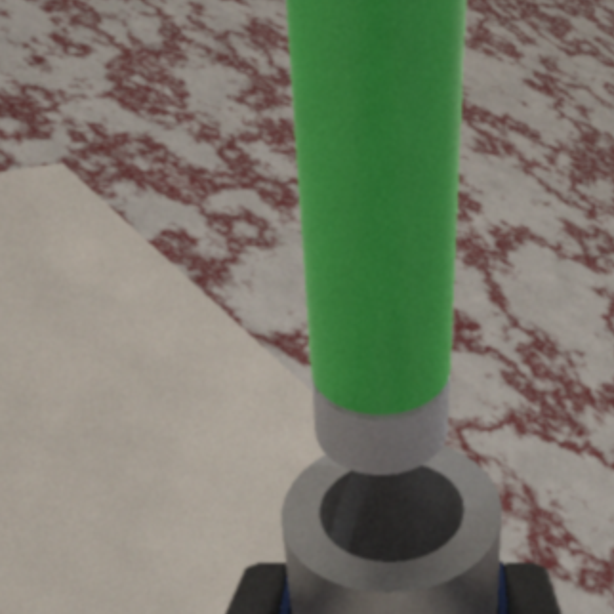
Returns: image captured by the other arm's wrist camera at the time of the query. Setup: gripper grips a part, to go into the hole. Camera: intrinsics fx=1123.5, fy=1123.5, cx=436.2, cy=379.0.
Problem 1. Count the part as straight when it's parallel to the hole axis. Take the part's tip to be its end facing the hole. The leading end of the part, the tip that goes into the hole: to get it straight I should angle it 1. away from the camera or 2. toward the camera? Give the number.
2
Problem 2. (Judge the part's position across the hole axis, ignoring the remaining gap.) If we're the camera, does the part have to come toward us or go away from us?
toward us
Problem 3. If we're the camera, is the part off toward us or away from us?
away from us
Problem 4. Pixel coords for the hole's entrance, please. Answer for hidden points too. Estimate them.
(391, 509)
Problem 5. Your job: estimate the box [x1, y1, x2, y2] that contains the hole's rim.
[319, 461, 463, 561]
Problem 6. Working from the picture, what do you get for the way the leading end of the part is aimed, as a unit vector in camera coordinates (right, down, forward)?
[-0.02, 0.75, 0.66]
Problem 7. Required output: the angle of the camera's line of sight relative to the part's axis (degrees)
46
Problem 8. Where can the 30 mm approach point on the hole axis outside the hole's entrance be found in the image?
(385, 330)
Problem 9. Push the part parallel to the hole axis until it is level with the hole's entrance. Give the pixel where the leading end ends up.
(384, 495)
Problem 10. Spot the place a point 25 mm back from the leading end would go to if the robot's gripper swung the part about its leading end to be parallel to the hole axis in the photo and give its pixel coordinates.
(375, 272)
